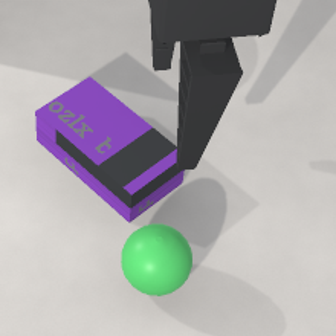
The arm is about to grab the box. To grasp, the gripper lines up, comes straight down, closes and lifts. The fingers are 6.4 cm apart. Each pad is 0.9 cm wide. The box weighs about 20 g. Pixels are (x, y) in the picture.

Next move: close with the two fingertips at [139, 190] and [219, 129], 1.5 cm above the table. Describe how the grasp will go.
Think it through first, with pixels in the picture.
Way in: a finger hits the box at [144, 185].
Answer: A finger hits the box on the way in.
